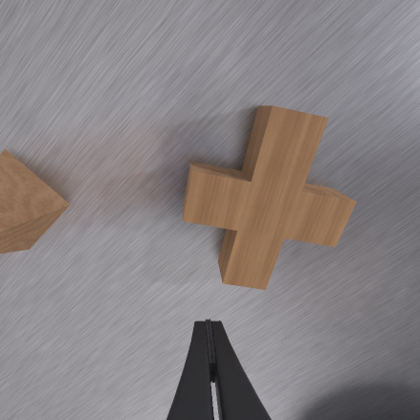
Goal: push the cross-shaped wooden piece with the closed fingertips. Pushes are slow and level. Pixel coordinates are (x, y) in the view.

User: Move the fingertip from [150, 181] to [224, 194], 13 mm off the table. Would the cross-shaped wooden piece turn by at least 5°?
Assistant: No
